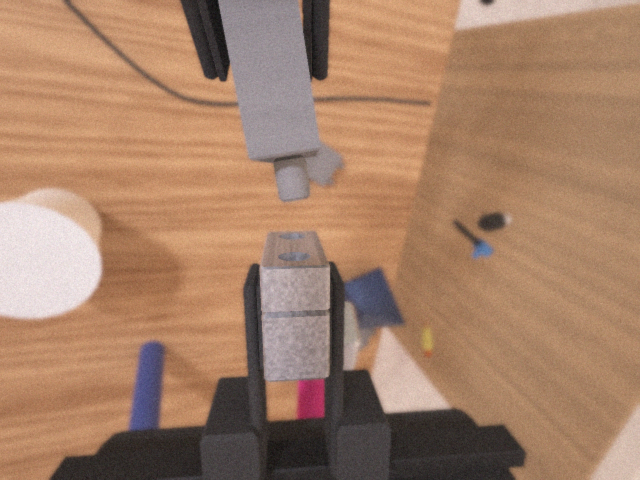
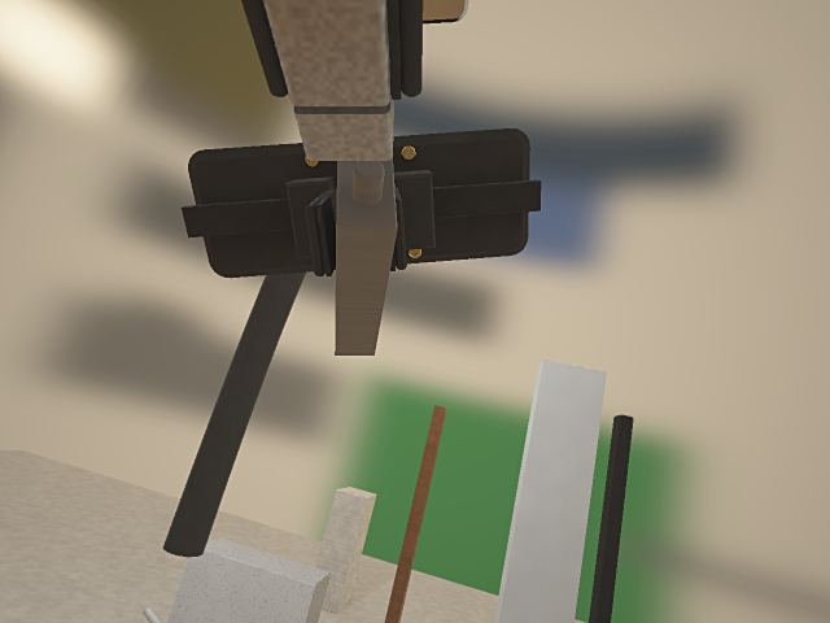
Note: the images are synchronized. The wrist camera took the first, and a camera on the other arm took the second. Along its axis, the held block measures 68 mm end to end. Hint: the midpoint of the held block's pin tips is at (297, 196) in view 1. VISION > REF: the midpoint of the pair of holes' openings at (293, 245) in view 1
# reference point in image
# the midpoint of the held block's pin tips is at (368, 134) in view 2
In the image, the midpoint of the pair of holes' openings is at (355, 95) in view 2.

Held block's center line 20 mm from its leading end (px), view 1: (280, 99)
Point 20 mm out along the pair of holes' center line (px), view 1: (291, 156)
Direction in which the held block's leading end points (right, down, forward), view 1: [0.16, 0.97, 0.20]
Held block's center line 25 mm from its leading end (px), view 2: (361, 219)
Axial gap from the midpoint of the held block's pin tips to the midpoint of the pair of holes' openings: 11.8 mm
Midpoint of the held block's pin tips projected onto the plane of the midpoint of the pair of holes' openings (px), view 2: (362, 81)
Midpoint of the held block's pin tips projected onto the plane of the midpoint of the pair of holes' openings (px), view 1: (298, 249)
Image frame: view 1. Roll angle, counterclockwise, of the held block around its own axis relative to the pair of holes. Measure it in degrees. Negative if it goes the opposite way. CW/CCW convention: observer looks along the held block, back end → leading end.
-4
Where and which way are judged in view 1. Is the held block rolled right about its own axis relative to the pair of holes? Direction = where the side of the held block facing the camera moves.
No
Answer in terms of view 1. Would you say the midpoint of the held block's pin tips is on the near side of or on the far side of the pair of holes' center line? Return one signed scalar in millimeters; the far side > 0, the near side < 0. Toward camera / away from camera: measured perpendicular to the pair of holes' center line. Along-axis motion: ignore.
-3.6
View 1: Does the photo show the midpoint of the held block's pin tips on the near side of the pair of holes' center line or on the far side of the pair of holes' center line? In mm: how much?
3.6 mm to the near side
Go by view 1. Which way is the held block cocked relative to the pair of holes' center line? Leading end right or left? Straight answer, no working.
Right
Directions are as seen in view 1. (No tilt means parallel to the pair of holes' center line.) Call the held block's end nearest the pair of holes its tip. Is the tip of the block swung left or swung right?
It's swung right.
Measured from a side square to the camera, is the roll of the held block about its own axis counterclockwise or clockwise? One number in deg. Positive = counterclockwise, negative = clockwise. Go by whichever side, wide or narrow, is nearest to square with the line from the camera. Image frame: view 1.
-3
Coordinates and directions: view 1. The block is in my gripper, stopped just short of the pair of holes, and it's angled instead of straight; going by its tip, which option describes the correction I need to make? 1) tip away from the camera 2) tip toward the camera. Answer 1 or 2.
1
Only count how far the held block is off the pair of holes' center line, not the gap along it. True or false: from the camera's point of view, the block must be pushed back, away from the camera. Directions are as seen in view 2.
False
